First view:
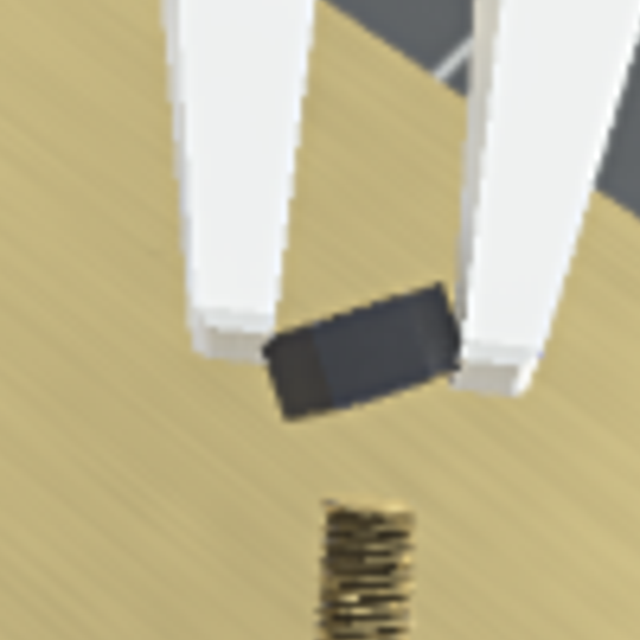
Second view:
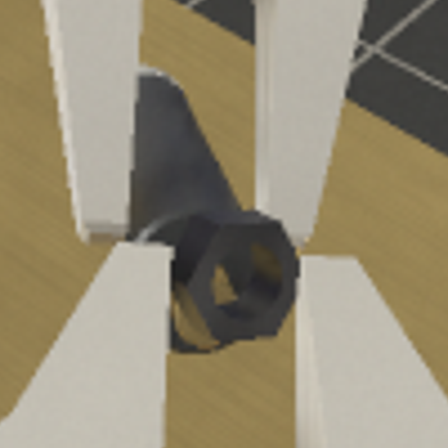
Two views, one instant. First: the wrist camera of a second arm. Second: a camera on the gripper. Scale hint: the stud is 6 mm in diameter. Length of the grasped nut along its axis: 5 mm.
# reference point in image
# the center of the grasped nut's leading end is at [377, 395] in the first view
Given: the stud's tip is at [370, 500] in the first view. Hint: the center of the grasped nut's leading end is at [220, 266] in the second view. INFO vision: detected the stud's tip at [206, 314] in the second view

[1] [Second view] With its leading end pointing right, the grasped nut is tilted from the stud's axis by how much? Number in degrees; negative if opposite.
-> -19
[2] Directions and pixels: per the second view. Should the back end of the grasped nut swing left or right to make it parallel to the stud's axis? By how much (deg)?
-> Left, 19 degrees
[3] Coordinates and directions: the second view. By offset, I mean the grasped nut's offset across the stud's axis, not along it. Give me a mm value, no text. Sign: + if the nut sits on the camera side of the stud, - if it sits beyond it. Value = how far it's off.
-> 5.3
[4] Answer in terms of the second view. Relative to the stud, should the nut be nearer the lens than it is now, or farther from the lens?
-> Farther
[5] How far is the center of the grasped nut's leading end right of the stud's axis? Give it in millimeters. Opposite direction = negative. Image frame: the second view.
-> 2.5
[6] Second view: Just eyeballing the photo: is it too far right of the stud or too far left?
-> It's too far right.
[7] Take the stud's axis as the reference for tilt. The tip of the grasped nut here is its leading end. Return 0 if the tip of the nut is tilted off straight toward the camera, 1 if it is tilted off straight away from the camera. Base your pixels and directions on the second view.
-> 0
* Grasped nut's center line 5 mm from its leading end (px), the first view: [351, 311]
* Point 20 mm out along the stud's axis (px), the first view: [388, 162]
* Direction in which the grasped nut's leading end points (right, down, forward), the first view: [0.30, 0.95, 0.02]
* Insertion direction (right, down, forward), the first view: [-0.05, 1.00, 0.00]
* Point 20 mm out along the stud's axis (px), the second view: [229, 385]
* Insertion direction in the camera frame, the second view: [-0.07, -0.04, 1.00]
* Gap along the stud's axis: 6.3 mm
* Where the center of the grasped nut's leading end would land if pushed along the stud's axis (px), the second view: [213, 249]
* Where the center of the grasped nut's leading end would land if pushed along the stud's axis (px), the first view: [371, 507]
